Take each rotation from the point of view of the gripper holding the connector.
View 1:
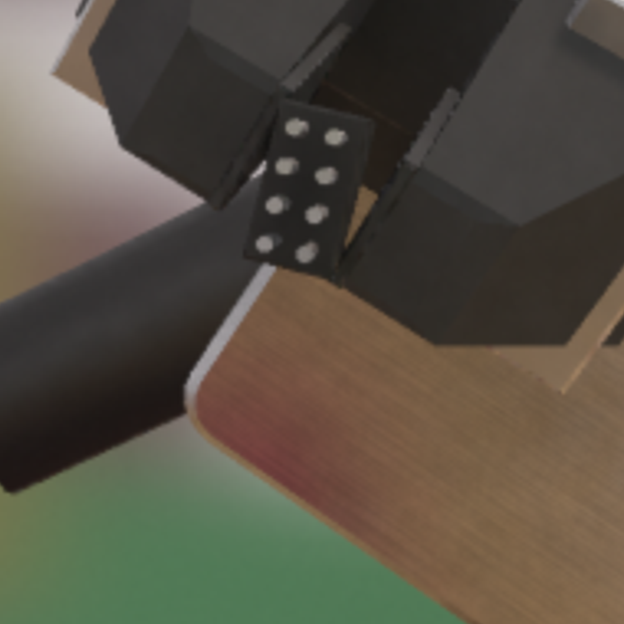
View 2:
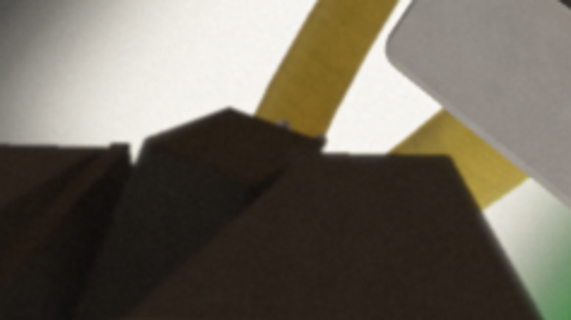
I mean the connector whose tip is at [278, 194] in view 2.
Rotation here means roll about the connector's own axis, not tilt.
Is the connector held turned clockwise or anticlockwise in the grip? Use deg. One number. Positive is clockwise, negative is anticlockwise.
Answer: +18
